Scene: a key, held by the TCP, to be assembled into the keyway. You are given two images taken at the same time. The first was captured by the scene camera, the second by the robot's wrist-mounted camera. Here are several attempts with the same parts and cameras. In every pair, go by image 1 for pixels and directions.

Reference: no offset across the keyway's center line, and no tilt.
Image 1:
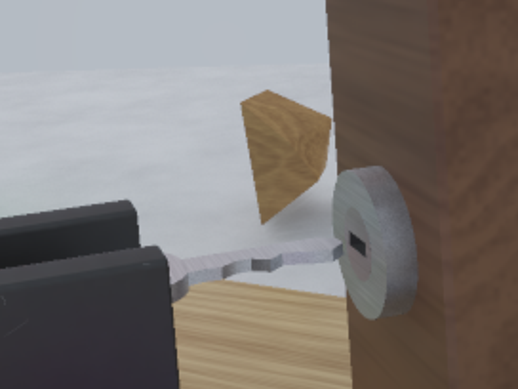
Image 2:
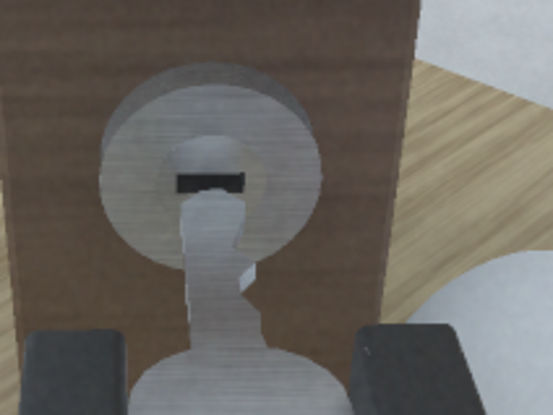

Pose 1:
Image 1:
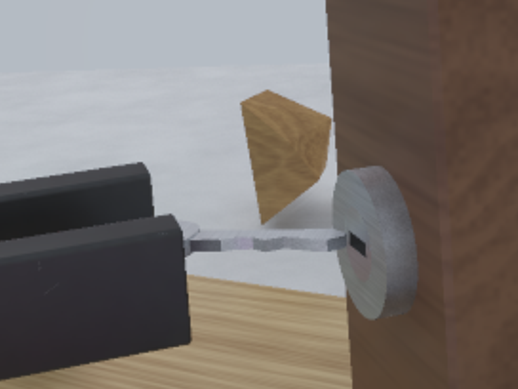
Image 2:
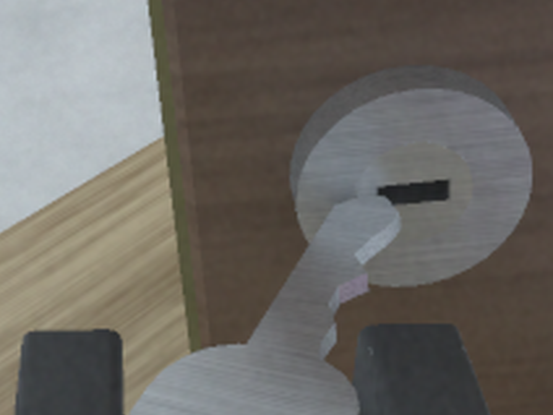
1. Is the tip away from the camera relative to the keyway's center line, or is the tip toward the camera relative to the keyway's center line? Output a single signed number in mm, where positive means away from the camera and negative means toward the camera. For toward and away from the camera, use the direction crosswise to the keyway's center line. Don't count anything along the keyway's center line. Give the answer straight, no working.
4.5

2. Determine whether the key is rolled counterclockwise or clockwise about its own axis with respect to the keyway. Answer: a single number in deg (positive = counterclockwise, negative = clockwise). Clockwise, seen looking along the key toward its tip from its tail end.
3.6

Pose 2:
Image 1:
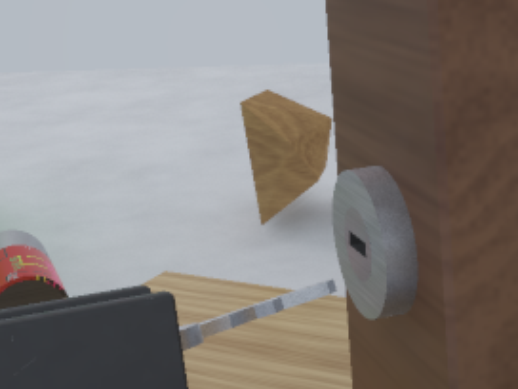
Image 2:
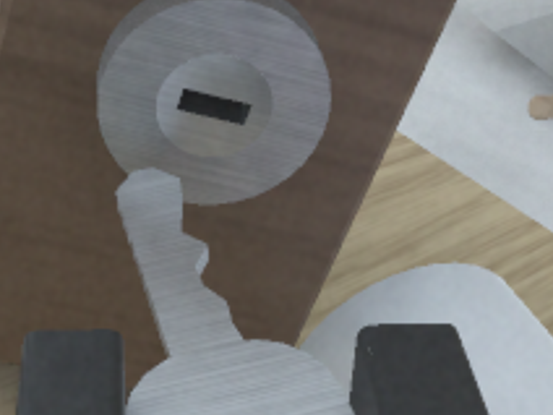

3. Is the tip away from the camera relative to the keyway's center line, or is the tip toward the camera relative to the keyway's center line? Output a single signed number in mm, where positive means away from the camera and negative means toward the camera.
9.2

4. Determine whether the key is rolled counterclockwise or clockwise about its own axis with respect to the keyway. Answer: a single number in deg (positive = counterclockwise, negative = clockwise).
21.8
